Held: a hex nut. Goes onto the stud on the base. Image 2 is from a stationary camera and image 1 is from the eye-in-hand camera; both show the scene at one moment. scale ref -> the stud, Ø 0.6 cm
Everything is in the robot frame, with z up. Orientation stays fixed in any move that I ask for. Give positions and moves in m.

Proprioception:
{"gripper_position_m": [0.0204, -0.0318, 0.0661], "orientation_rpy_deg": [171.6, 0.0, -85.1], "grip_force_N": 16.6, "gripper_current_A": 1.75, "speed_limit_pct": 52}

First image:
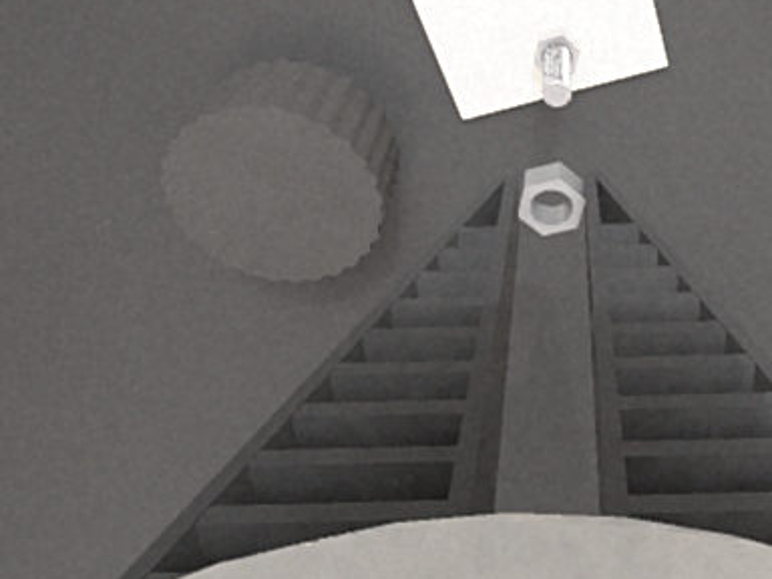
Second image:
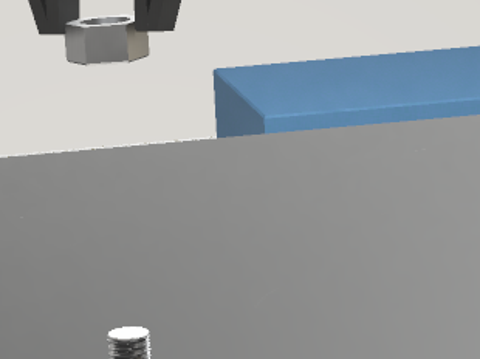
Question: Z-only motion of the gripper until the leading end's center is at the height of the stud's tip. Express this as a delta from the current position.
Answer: [0.0000, 0.0000, -0.0373]
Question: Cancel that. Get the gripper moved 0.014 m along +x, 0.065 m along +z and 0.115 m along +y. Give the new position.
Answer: [0.0344, 0.0832, 0.1311]
